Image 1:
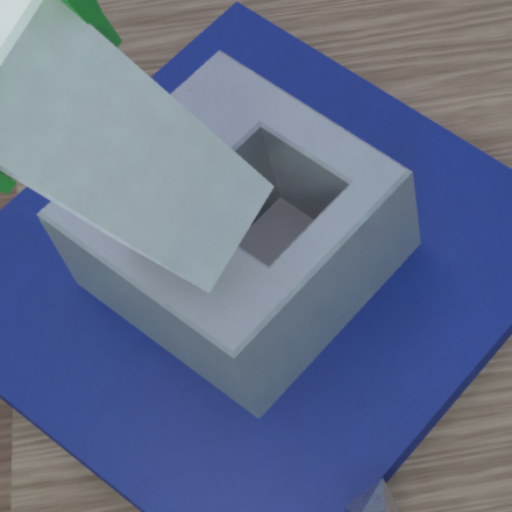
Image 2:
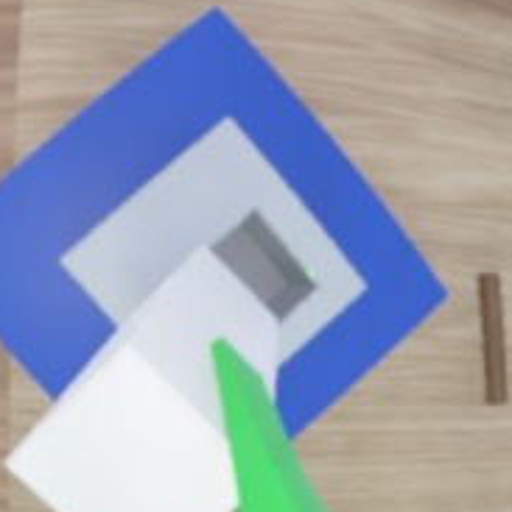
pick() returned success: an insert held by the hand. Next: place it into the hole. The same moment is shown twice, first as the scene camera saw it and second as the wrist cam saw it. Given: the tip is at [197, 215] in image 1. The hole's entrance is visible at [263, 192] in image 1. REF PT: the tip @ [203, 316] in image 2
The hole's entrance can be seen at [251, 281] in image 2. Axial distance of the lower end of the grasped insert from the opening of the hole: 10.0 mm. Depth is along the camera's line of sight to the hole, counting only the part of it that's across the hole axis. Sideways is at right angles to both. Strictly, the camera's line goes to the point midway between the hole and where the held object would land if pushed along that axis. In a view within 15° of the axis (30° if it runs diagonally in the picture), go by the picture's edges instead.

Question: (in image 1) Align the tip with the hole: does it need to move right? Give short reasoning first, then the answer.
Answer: Tip at [197, 215], hole at [263, 192]
Gap along the axis ≈ 10.0 mm
Pushed straight in, it lands at [204, 235]
Its miss has a component of 69.7 px left
Scale that way ≈ 3.7 px/mm
Offset = 69.7 / 3.7 = 18.8 mm
=> Yes
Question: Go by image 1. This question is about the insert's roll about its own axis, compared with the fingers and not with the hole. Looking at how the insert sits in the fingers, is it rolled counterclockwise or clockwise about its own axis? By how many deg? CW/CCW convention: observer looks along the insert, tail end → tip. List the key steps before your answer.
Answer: Across its tip, its midline runs from [167, 264] to [226, 167]
Square in the fingers, that would run from [163, 261] to [230, 169]
So it's rolled about 5° counterclockwise
=> Counterclockwise, 5°
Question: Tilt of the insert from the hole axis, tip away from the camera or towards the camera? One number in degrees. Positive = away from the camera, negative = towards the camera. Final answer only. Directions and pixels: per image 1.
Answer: +8
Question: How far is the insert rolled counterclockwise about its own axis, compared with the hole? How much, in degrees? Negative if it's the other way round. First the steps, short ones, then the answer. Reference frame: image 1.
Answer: Across its tip, its midline runs from [167, 264] to [226, 167]
Matched to the hole, that would run from [163, 261] to [230, 169]
So it's rolled about 5° counterclockwise
=> +5
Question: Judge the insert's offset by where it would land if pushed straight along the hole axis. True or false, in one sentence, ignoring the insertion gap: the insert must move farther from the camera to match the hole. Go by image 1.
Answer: True, it must move farther from the camera.
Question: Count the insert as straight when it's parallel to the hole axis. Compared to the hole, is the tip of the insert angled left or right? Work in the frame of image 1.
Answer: Right.
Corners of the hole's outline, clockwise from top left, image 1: [177, 202], [260, 124], [349, 182], [267, 264]
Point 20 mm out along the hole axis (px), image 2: [266, 283]
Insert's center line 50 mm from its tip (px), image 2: [180, 368]
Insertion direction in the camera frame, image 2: [-0.05, -0.15, 0.99]
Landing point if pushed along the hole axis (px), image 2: [198, 314]
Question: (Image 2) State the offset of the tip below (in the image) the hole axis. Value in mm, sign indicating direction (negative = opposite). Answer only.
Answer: +10.8
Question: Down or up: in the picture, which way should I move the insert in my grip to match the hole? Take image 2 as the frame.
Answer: up
